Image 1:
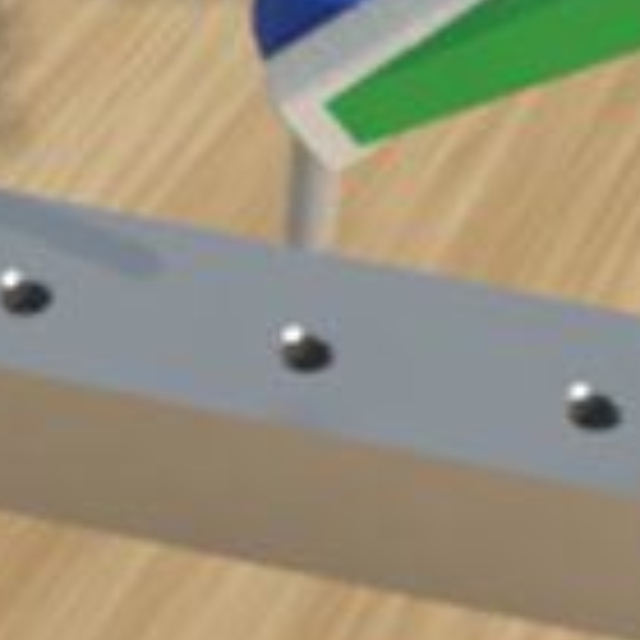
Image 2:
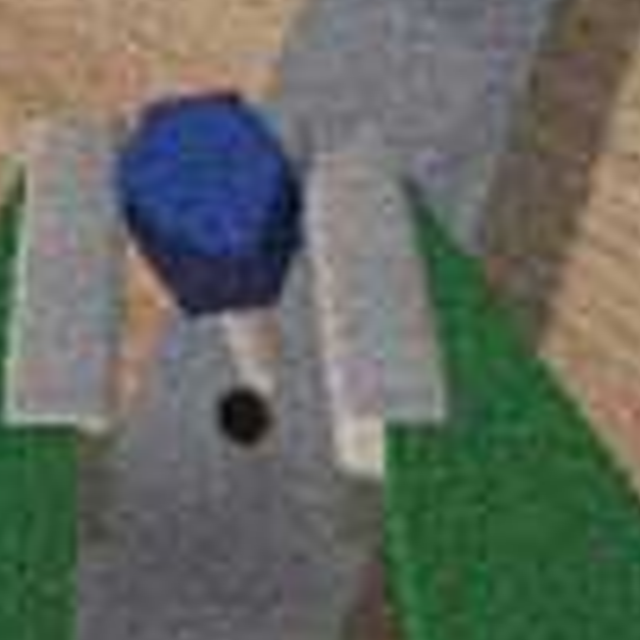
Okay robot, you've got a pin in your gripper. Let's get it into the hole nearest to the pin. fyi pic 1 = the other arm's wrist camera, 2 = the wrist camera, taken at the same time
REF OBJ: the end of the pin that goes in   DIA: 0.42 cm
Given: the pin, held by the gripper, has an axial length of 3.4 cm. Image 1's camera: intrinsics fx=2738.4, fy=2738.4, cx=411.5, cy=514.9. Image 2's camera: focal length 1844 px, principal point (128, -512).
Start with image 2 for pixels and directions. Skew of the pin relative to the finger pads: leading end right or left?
right
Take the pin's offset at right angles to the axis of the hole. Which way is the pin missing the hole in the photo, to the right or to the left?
It's missing it to the right.
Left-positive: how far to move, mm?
1.3 mm
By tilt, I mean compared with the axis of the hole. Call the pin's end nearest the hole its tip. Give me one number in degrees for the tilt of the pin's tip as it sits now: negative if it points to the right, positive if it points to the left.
-9°
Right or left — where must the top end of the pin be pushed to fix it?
It must be pushed to the right.
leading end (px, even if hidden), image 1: (307, 236)
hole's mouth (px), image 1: (306, 350)
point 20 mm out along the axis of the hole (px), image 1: (315, 174)
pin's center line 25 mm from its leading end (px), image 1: (327, 29)
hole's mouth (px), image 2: (244, 412)
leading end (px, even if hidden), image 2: (265, 357)
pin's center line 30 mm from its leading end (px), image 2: (208, 193)
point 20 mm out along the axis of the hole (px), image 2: (251, 320)
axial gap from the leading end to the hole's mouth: 12.1 mm
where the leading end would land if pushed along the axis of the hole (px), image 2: (260, 411)
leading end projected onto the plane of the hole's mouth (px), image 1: (302, 340)
